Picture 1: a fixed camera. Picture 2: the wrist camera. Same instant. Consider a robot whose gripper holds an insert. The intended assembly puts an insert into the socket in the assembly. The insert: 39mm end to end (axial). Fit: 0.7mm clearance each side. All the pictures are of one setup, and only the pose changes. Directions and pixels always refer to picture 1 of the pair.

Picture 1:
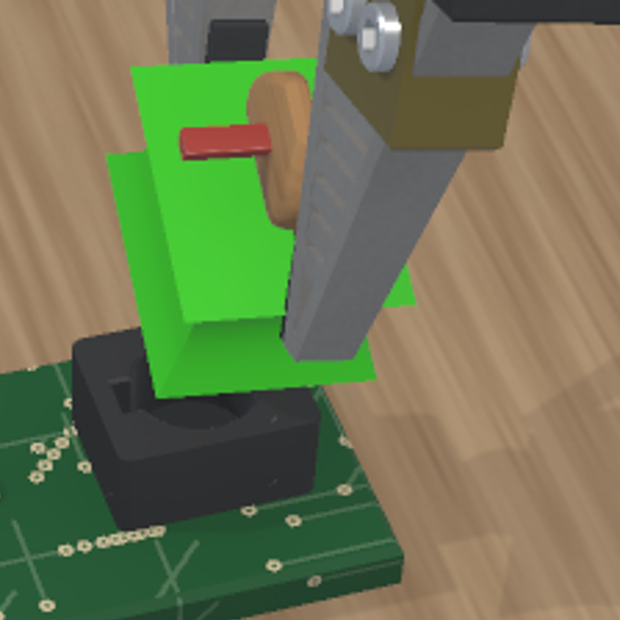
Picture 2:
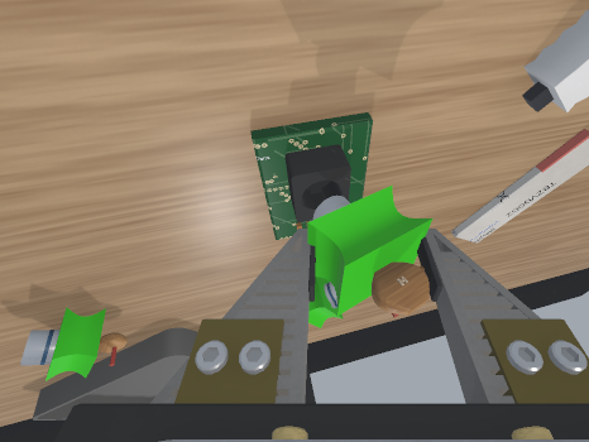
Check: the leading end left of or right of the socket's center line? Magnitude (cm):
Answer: right, 0.25 cm
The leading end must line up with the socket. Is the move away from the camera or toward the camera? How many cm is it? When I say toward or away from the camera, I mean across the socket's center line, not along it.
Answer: toward, 0.08 cm
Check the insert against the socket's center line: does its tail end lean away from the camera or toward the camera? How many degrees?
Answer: toward, 17 degrees

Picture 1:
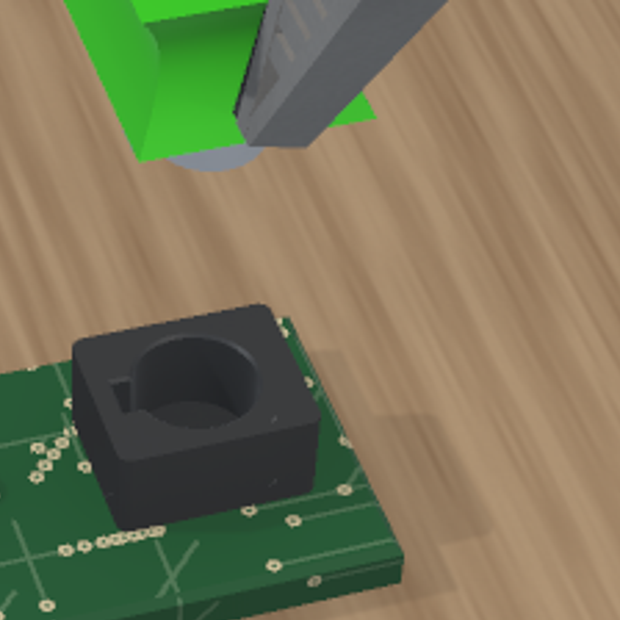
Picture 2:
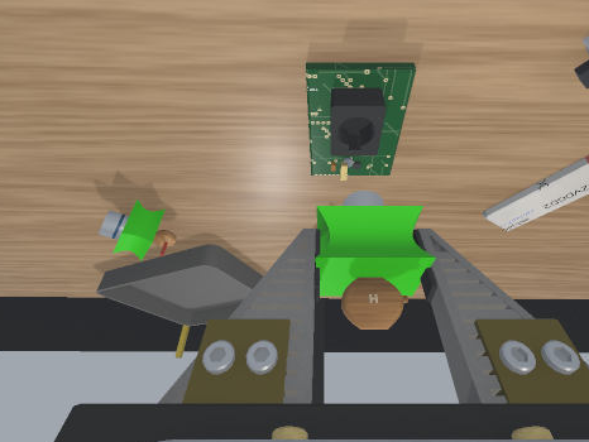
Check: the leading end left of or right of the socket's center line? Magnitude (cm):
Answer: 0.00 cm
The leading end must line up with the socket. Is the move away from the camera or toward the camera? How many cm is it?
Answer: 0.00 cm
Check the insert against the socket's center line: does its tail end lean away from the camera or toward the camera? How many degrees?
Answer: 0 degrees

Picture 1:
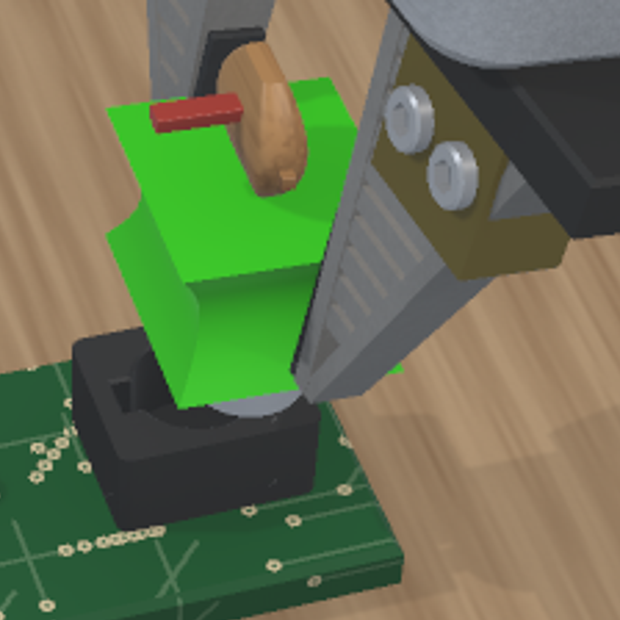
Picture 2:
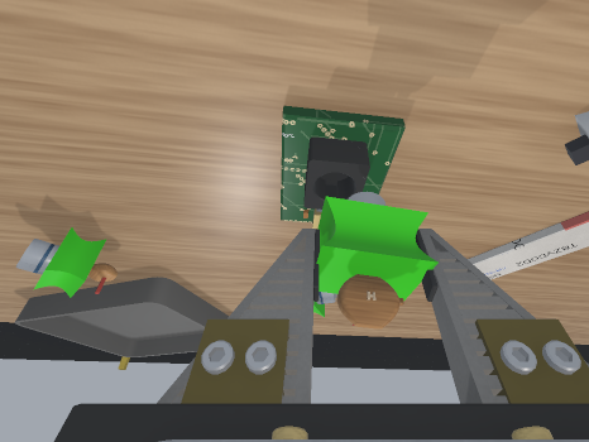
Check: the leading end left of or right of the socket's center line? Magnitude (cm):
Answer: right, 0.56 cm
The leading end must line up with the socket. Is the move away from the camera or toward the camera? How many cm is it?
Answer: away, 0.79 cm
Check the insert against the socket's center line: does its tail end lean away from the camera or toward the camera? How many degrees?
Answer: away, 4 degrees

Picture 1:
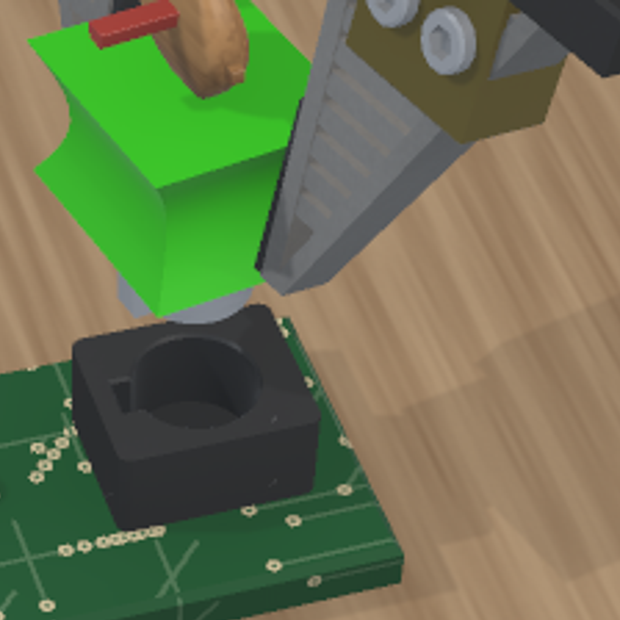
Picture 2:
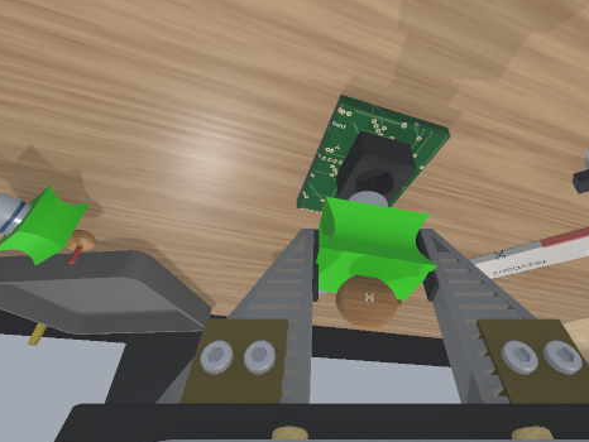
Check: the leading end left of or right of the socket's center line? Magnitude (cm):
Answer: left, 0.06 cm
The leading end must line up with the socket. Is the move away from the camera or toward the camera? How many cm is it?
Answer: toward, 0.40 cm
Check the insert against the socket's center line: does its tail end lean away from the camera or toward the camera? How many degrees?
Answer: away, 5 degrees

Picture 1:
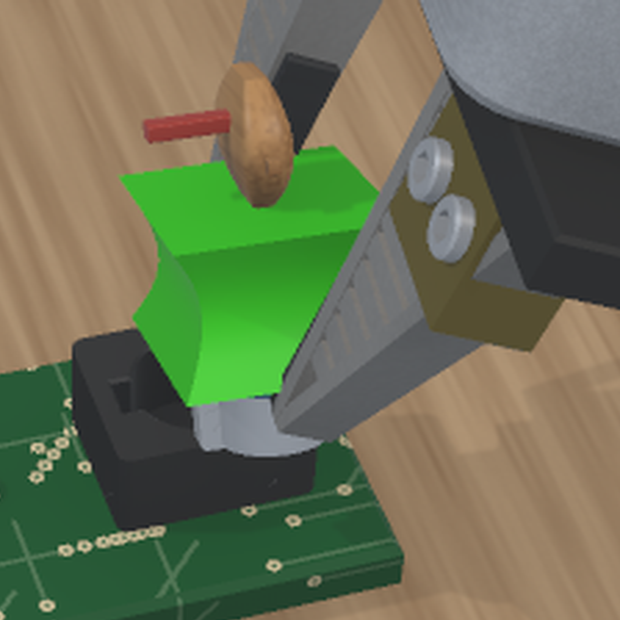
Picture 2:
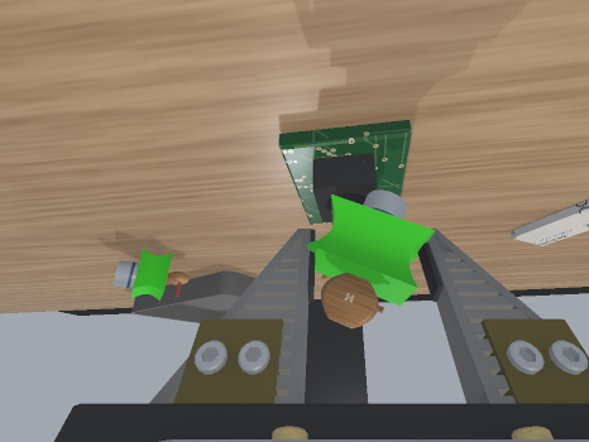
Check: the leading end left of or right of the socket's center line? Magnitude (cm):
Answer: right, 0.91 cm
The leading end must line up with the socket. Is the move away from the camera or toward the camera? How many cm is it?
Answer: away, 1.01 cm
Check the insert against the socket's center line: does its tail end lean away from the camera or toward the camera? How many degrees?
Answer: away, 23 degrees

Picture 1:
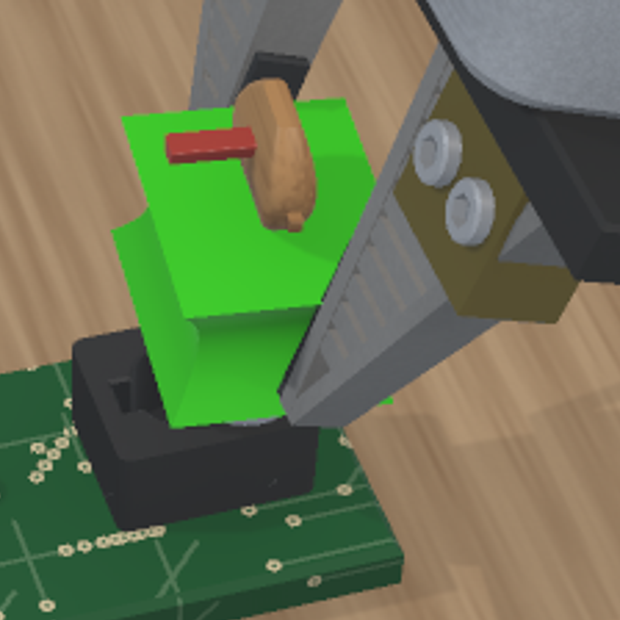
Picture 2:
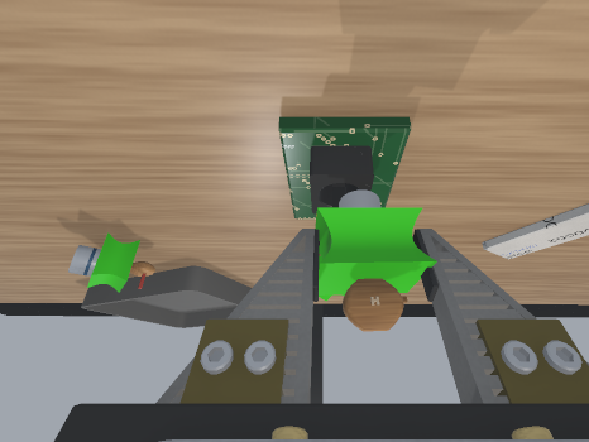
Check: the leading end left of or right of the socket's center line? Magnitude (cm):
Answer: right, 0.49 cm
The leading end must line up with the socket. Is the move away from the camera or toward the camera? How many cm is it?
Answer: away, 0.42 cm
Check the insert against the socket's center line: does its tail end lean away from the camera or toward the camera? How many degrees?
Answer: toward, 2 degrees
